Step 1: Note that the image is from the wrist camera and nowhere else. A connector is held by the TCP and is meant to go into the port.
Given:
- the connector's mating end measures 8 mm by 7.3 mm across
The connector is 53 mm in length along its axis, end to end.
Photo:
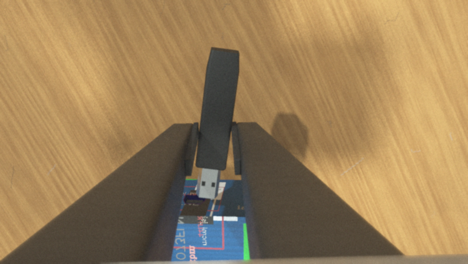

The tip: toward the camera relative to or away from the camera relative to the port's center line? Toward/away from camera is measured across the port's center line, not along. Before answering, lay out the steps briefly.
Tip at (206, 194), port at (194, 199)
Gap along the axis ≈ 6.3 mm
Pushed straight in, it lands at (207, 210)
Its miss has a component of 11.3 px toward the camera
Scale that way ≈ 1.12 px/mm
Offset = 11.3 / 1.12 = 10.1 mm
Answer: Toward
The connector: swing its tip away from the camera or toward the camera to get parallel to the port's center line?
Toward
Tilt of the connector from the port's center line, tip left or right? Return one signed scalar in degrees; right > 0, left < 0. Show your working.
Tip at (206, 194)
50 mm back along its center line: (224, 58)
If it were straight, that would be at (202, 56)
The difference has a component of 21.2 px right
At about 2.98 px/mm, that's 21.2 / 2.98 = 7.1 mm
Its back end leans asin(7.1 / 50) = 8° that way, so its tip points left
Answer: -8
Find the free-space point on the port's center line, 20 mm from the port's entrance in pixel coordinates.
(192, 150)
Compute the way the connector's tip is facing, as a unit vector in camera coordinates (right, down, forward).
[-0.13, 0.95, 0.29]
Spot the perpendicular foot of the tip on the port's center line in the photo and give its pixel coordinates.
(194, 184)
